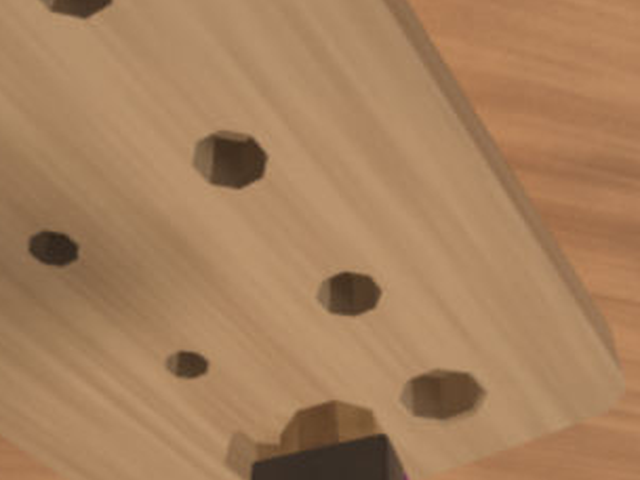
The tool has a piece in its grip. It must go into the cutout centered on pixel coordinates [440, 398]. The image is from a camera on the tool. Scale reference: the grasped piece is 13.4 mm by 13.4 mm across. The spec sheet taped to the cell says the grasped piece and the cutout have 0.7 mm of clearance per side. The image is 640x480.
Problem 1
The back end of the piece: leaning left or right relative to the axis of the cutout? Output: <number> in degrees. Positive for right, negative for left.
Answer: 3
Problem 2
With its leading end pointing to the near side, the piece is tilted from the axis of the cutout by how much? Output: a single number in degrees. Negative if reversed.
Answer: -2
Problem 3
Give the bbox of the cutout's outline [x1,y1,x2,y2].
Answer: [400, 372, 481, 423]
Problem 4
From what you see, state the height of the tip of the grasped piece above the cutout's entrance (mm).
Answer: 32.0 mm
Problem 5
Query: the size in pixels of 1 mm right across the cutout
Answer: 5.3
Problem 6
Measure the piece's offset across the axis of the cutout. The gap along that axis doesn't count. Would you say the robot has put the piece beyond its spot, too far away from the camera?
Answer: No
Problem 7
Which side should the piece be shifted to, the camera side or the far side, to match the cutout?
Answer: The far side, 36.1 mm.
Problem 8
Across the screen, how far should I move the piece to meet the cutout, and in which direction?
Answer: 17.7 mm to the right
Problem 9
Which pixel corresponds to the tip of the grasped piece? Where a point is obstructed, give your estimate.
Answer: [332, 428]
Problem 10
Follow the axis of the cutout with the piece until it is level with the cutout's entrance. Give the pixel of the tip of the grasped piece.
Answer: [329, 267]
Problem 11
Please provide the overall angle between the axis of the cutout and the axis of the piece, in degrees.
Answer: 3°
